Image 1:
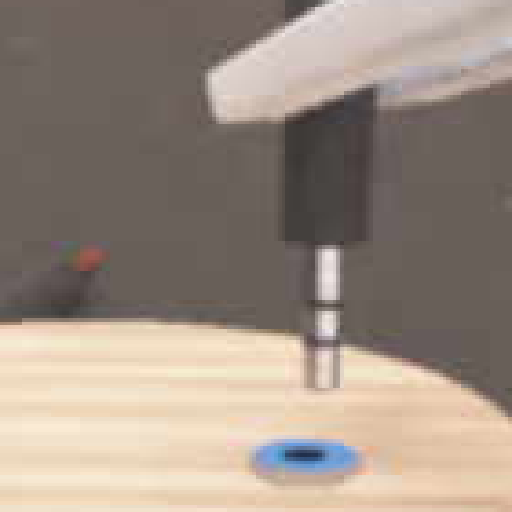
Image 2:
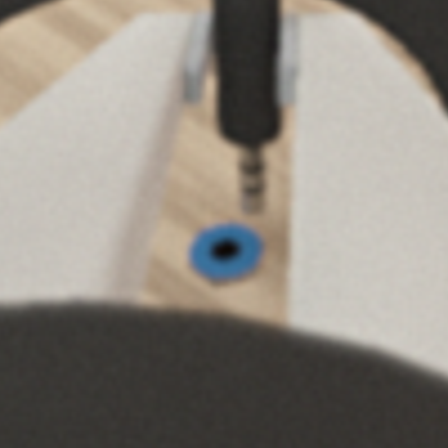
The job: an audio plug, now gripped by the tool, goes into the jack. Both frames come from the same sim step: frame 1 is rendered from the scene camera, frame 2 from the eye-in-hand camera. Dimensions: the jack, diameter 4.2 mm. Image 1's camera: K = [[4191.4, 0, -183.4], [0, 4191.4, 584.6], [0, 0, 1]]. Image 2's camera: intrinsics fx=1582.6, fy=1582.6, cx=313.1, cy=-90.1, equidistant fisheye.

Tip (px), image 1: x=320, y=390
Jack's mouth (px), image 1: x=304, y=455
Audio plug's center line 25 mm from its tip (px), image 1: x=328, y=119
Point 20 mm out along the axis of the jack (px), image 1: x=307, y=243
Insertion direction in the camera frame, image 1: [0.02, 0.94, 0.34]
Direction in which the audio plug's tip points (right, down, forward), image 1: [0.00, 0.97, 0.25]
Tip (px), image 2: x=253, y=209
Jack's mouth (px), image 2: x=225, y=250
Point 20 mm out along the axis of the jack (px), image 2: x=206, y=141
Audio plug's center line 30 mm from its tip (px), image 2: x=247, y=22
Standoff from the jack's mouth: 4.8 mm
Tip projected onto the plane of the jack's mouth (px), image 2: x=257, y=234
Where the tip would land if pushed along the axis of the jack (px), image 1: x=319, y=440
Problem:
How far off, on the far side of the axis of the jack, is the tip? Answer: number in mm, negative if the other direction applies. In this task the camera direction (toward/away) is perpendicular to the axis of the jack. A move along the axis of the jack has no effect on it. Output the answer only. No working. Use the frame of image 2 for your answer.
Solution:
1.9
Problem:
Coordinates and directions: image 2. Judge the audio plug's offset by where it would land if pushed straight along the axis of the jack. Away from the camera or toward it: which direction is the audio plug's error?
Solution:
Away from the camera.
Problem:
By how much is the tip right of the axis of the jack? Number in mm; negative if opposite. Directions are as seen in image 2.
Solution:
4.4
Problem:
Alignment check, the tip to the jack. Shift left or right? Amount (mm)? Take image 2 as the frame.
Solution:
Left, 4.4 mm
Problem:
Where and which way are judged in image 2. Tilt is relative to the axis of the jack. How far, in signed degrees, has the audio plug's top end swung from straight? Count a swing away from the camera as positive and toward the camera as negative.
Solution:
+3.0°
